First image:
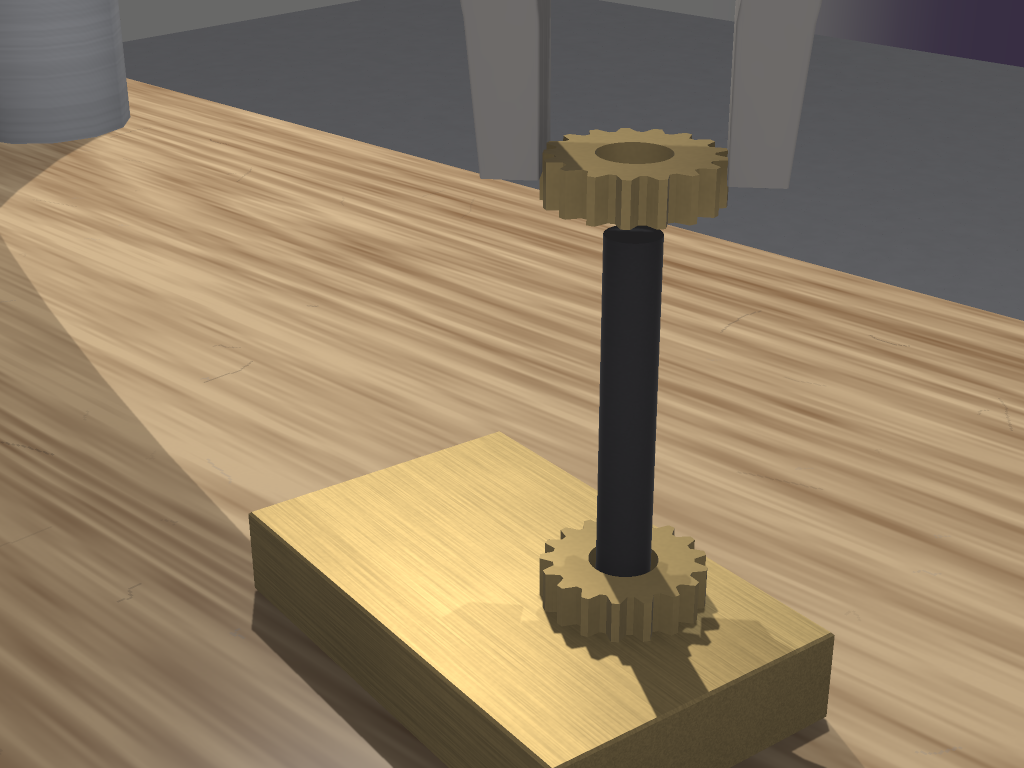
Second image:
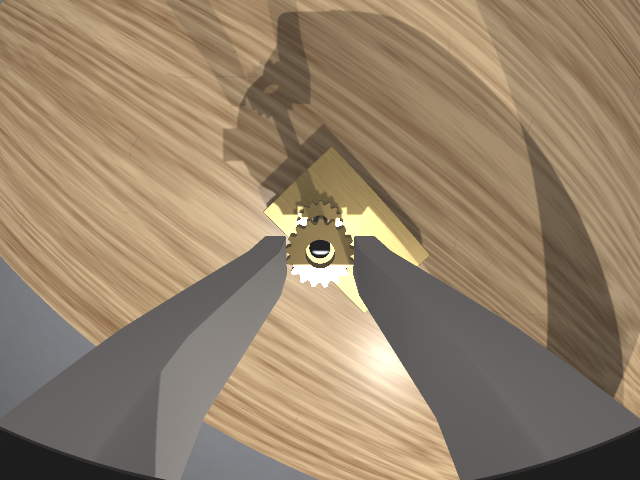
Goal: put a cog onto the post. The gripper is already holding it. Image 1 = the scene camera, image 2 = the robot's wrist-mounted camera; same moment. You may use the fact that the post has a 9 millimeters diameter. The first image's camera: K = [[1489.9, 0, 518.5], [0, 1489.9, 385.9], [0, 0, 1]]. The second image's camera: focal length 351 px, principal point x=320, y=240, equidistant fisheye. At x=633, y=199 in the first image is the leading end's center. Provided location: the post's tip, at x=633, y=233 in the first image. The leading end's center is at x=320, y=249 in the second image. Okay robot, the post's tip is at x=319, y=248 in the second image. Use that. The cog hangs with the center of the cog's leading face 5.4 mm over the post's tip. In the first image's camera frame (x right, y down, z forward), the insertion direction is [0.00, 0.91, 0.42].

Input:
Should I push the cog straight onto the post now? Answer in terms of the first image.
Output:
Yes. It's lined up and straight, so slide it straight on.

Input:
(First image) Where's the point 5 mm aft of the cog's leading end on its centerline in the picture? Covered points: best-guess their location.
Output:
x=634, y=166

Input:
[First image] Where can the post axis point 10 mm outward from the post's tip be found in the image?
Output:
x=635, y=168

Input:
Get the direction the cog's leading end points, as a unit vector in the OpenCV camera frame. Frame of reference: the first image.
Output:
[0.00, 0.91, 0.42]

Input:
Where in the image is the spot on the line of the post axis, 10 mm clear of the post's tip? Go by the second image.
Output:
x=319, y=254

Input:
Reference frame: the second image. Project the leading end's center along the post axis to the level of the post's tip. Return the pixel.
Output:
x=320, y=246

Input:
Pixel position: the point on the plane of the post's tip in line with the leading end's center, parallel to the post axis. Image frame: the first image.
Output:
x=632, y=235

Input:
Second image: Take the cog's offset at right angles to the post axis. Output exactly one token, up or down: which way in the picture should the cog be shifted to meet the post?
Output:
down
